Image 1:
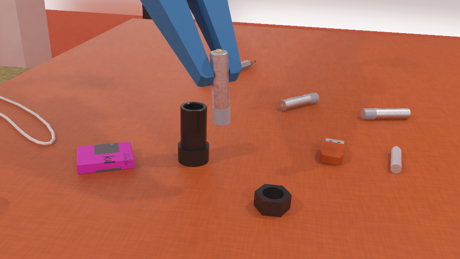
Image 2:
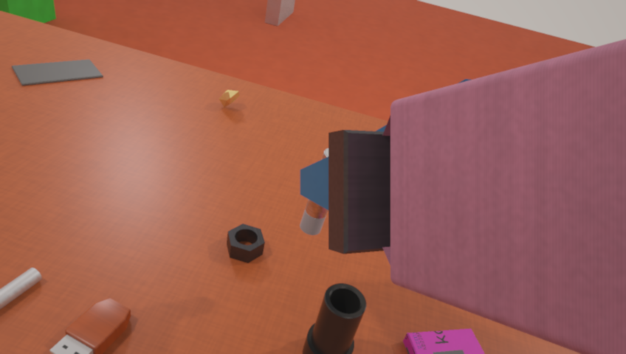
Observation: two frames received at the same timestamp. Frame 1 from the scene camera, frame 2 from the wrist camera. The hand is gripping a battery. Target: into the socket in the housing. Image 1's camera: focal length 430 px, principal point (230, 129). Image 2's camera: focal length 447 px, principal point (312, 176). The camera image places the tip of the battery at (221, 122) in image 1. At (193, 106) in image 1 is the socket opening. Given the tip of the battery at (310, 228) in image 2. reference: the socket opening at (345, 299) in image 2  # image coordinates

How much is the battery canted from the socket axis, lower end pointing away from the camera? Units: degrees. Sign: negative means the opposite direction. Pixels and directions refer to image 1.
1
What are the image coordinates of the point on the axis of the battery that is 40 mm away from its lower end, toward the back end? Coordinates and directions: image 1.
(219, 58)
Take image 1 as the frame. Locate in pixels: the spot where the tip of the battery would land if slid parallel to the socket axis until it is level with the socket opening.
(221, 128)
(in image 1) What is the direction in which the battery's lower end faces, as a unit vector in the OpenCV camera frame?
[0.03, 0.90, 0.43]
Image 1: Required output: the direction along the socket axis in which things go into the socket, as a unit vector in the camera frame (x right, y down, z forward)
[-0.04, 0.91, 0.41]
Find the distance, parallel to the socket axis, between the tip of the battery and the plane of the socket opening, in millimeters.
3.9 mm
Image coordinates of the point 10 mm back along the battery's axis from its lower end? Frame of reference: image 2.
(315, 212)
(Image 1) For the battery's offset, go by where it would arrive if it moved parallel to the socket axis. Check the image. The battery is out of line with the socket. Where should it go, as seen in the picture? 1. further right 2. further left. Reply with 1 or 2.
2
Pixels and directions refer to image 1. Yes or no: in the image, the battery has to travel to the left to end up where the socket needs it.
Yes
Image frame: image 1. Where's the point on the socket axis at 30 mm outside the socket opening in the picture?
(193, 63)
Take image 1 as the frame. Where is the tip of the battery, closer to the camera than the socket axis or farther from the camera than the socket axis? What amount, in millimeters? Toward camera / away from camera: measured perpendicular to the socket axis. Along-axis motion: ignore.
Closer, 36.5 mm
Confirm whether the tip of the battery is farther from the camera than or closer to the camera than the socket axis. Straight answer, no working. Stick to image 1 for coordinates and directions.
Closer
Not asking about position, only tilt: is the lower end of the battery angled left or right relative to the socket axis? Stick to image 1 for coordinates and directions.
Right
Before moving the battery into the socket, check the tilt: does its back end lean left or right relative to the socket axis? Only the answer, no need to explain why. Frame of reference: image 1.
Left
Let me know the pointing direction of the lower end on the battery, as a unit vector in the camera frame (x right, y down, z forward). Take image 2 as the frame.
[-0.26, 0.79, 0.56]
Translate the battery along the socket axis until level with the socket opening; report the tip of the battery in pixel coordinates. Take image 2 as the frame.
(308, 233)
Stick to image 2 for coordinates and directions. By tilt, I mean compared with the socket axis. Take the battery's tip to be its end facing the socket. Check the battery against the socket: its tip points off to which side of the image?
Left
